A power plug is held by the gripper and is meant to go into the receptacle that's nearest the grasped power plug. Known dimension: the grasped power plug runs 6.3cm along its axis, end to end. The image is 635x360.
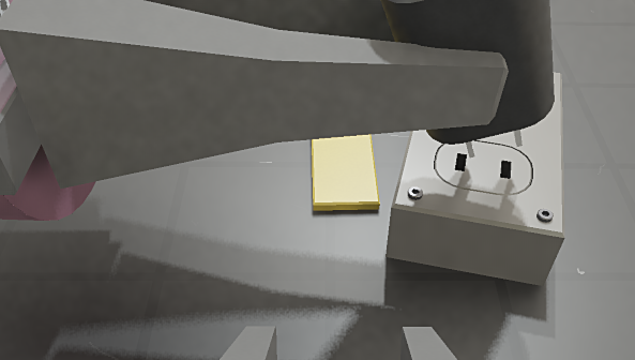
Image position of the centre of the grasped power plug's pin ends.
(494, 143)
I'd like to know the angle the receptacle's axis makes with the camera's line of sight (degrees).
51 deg
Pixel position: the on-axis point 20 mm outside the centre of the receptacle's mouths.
(498, 106)
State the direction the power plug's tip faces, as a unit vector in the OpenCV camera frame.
[0.33, 0.43, 0.84]
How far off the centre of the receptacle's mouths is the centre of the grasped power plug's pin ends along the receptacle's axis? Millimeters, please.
7 mm
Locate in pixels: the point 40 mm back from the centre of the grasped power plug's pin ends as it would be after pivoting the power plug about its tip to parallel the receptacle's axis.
(532, 1)
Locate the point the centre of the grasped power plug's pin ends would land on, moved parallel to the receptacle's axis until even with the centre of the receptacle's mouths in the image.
(488, 164)
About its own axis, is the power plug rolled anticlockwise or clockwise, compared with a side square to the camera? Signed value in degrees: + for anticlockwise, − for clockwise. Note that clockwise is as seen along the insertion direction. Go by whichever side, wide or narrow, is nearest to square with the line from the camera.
0
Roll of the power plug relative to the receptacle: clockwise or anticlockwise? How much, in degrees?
anticlockwise, 13 deg
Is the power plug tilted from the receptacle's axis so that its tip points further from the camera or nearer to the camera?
further
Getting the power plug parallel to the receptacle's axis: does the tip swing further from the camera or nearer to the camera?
nearer
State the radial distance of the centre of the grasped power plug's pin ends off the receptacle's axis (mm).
2 mm
